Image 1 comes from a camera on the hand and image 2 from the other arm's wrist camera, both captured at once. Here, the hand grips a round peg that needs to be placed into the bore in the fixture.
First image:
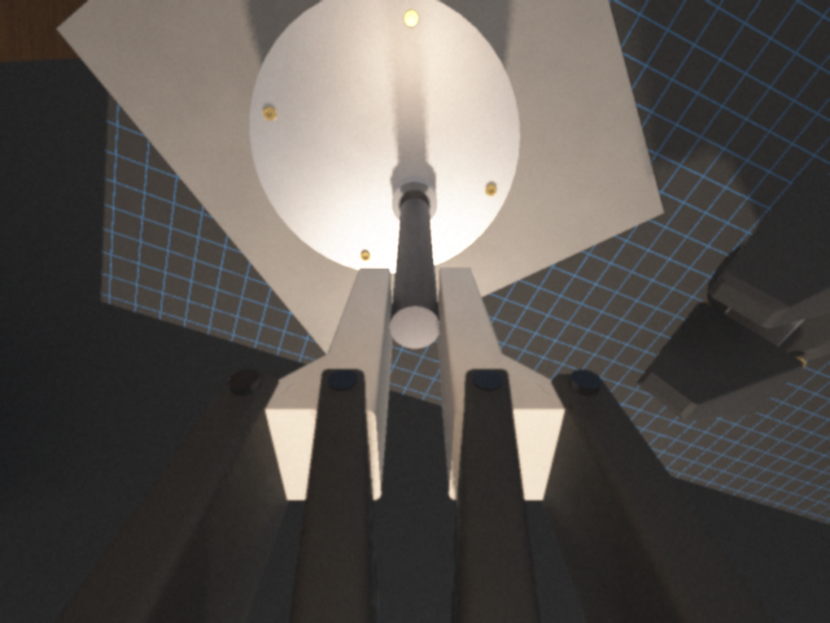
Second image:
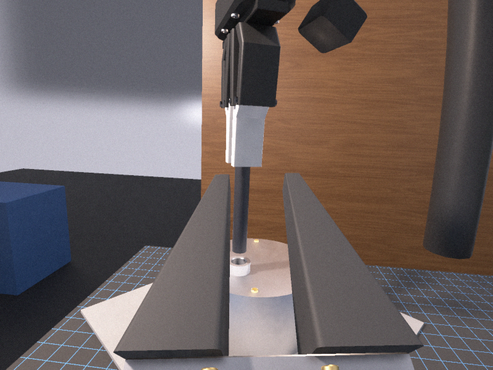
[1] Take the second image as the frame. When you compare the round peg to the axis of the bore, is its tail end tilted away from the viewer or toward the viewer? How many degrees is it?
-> 0°
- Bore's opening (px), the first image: (414, 205)
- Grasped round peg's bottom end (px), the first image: (415, 212)
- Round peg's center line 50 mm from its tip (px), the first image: (415, 267)
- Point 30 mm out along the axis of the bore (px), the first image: (414, 231)
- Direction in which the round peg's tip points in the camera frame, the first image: [0.00, -0.52, 0.85]
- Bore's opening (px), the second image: (238, 260)
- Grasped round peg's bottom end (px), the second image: (239, 250)
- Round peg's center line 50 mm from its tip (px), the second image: (241, 192)
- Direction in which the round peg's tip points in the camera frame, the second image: [-0.04, 0.98, 0.20]
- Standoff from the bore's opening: 9.5 mm
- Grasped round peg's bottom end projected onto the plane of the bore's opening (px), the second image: (238, 261)
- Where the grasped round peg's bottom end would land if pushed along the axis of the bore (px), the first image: (415, 205)
